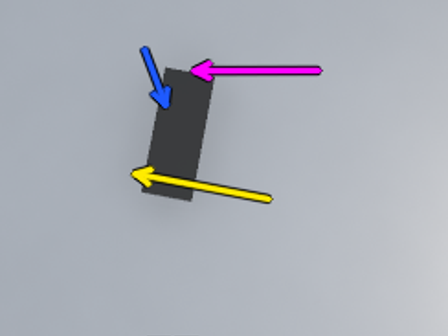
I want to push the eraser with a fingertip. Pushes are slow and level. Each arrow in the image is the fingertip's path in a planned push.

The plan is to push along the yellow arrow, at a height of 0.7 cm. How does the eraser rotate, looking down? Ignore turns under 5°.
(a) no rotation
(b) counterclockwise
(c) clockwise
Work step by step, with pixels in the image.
The push goes from [268, 199] to [135, 173].
In the image, it goes mostly left.
The center of mass is at [178, 135].
The push's line passes below the center of mass.
Pushing left, below the center of mass, turns it clockwise.
Answer: c
